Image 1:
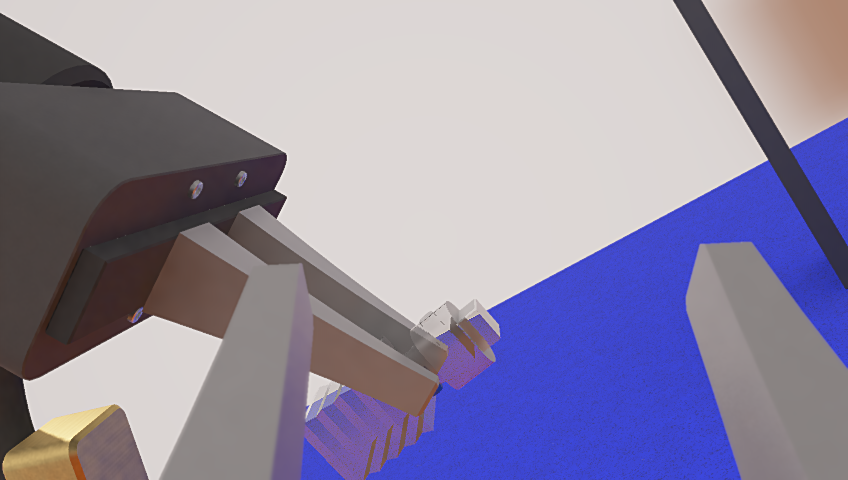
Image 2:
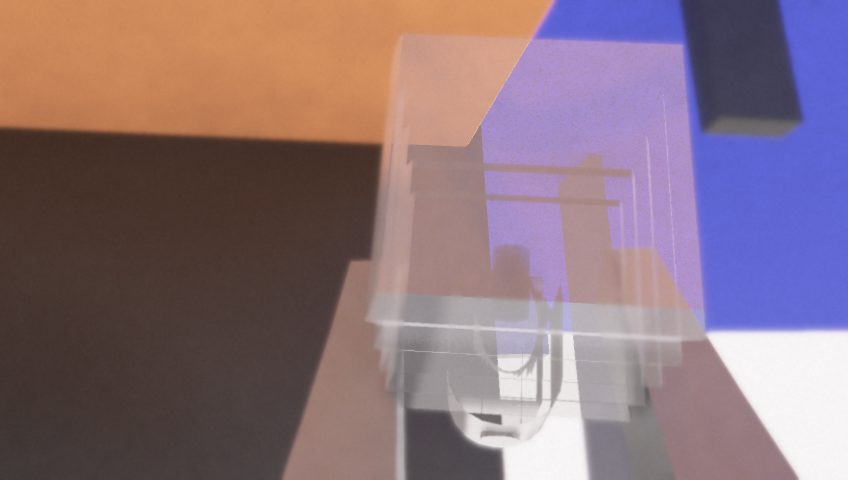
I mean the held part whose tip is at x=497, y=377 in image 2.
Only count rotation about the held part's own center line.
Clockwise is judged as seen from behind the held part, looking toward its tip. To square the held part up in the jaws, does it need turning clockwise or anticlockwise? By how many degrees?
anticlockwise, 6°
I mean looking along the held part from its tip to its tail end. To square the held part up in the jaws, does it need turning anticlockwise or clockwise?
clockwise
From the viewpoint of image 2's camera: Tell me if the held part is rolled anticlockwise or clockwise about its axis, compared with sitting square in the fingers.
clockwise
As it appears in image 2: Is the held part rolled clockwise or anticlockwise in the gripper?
clockwise
